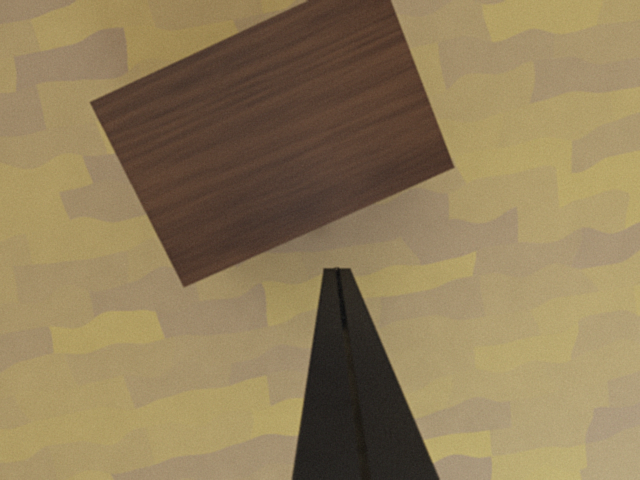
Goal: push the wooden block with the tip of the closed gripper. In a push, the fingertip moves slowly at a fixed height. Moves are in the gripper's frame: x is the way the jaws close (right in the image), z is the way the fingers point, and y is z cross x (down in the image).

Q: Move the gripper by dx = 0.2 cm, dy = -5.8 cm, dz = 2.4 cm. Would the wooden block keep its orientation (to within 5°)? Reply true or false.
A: false

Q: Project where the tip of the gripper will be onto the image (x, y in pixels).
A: (345, 116)
